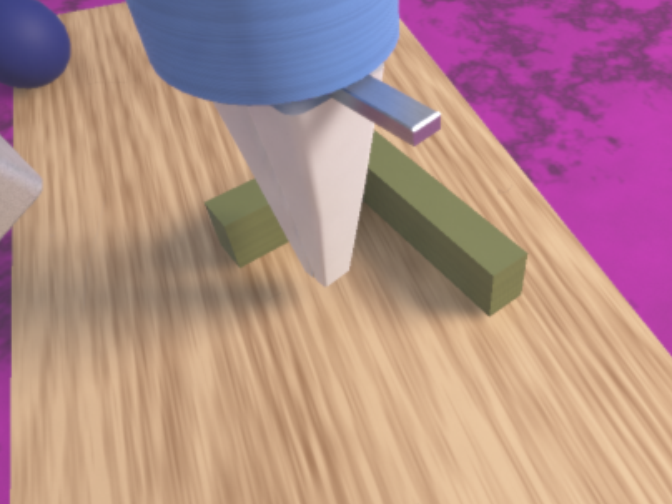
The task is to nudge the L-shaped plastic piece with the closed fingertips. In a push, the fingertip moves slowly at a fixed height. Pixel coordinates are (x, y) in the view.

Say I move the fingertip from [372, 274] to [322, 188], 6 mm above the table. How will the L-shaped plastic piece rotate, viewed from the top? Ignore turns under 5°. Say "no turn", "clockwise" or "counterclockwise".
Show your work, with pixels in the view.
In the view, it goes mostly up.
The center of mass is at [372, 209]. Projected to the push's height, it's at [373, 221].
The push's line passes left of the center of mass.
Pushing up, left of the center of mass, turns it clockwise.
Answer: clockwise
